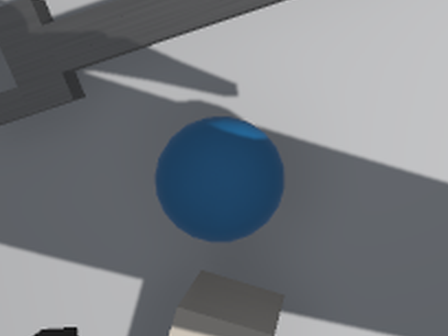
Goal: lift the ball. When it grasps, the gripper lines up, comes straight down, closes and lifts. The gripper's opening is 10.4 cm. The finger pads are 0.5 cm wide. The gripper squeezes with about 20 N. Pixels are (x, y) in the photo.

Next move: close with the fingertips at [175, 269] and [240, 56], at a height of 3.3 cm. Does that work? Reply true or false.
true
